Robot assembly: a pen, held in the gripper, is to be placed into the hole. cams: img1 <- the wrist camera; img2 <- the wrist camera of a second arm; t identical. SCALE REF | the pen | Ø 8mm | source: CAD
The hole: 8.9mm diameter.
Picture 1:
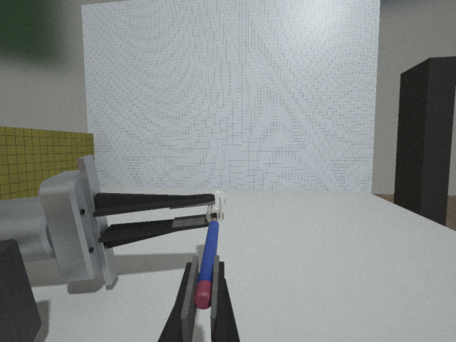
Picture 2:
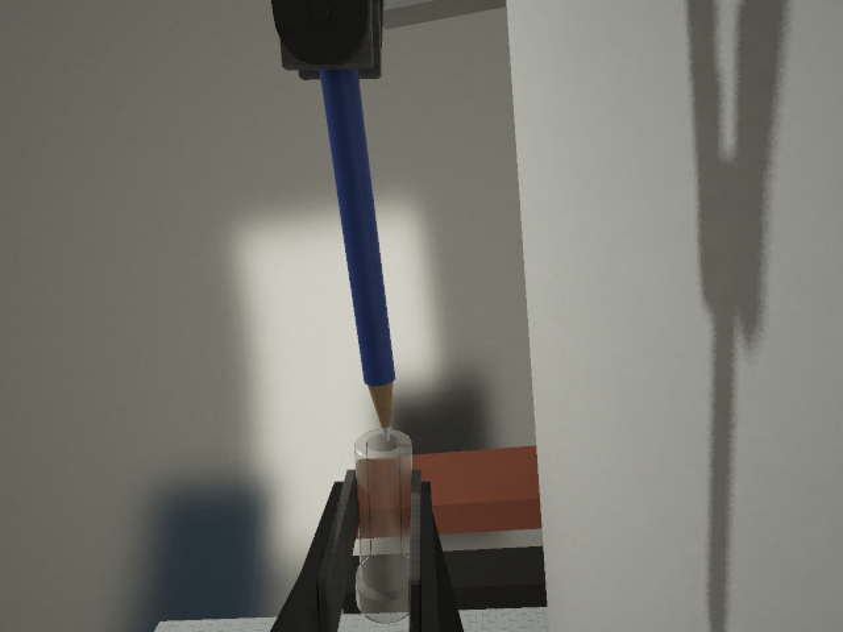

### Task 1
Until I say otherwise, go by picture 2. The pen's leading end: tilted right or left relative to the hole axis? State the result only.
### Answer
right
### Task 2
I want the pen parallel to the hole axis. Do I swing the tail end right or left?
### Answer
right
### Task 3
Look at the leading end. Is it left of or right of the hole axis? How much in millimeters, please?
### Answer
right, 1.3 mm
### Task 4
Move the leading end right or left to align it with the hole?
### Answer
left
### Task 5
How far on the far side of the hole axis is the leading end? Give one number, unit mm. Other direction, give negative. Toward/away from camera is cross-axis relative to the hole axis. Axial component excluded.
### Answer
-0.2
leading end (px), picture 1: (214,218)
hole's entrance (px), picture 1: (214,216)
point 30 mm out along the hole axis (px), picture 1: (213,232)
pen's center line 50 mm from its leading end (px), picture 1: (211,242)
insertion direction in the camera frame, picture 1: [-0.01, -0.23, 0.97]
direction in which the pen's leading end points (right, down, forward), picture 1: [0.00, -0.14, 0.99]
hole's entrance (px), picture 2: (383,442)
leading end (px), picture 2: (387,440)
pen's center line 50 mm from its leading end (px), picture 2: (362,251)
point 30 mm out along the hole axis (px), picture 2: (379,334)
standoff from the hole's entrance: 0.6 mm
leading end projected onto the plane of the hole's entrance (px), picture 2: (387,442)
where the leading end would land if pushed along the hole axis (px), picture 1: (214,217)
